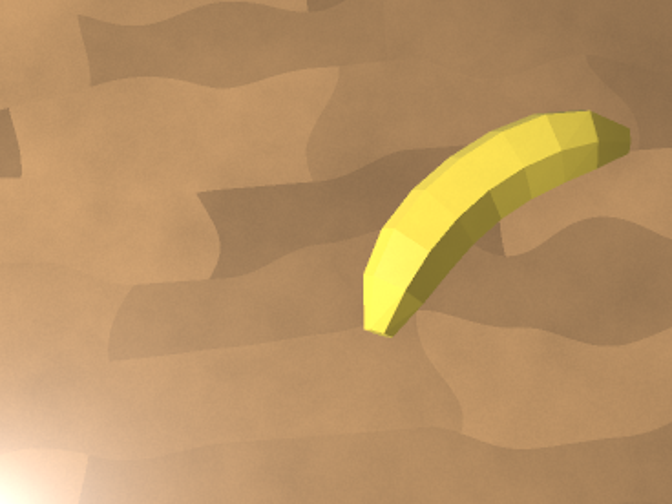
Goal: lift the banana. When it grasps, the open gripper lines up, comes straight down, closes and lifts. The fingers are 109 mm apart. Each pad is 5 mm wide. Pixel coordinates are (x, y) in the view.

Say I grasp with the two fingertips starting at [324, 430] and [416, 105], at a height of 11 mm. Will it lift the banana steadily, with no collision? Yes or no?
No
